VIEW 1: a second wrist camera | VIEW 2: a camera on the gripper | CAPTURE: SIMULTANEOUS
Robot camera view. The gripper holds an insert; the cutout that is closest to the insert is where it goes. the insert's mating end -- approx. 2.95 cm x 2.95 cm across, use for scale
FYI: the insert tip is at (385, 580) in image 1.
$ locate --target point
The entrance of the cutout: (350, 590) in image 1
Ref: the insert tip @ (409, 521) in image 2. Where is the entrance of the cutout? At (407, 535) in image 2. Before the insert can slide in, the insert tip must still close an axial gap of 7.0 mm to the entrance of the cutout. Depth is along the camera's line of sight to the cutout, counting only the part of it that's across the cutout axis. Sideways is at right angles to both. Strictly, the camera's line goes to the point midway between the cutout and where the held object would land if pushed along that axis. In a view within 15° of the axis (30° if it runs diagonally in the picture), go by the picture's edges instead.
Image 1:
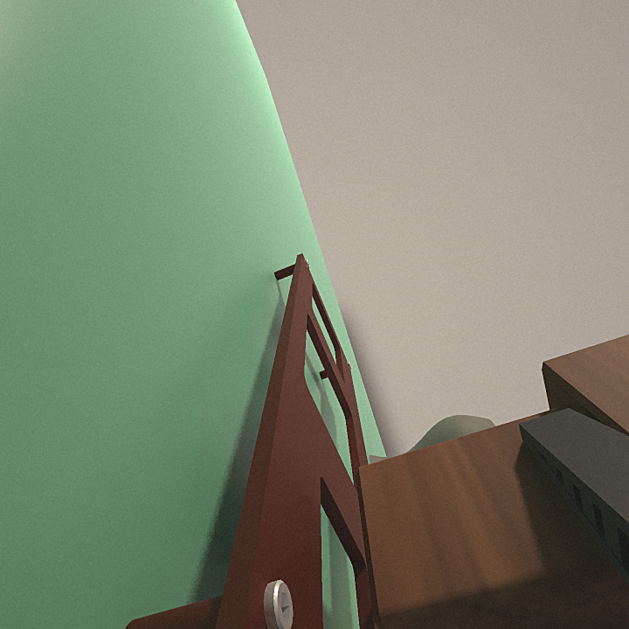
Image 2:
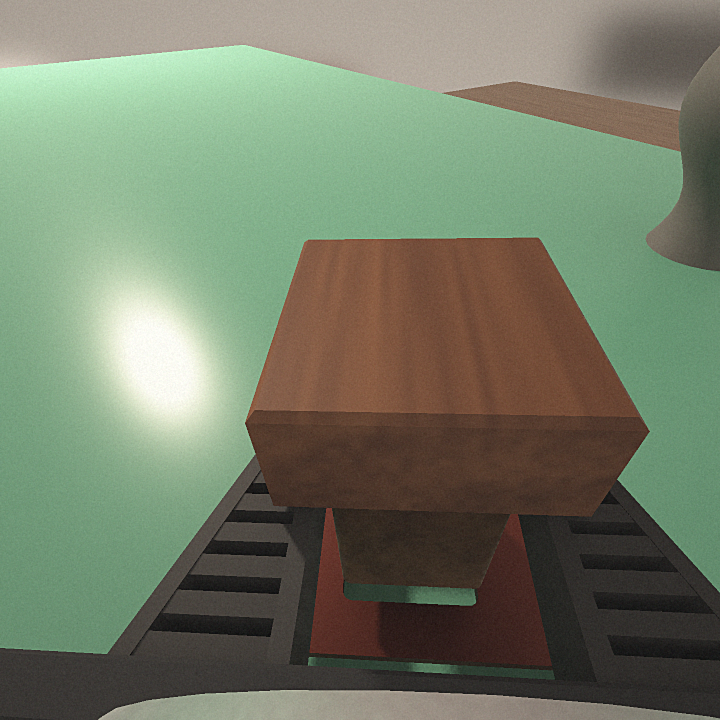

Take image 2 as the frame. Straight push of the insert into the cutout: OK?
Yes. It's lined up and straight, so slide it straight in.

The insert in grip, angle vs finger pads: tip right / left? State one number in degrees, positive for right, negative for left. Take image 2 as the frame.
0
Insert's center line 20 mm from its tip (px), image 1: (492, 554)
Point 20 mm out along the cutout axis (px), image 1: (453, 563)
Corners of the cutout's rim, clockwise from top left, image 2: (351, 480), (462, 483), (479, 606), (341, 599)
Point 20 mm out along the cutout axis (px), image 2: (411, 493)
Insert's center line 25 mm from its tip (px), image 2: (414, 460)
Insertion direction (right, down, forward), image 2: [0.04, 0.75, 0.67]
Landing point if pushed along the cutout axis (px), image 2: (408, 535)
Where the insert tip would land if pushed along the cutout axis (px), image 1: (350, 590)
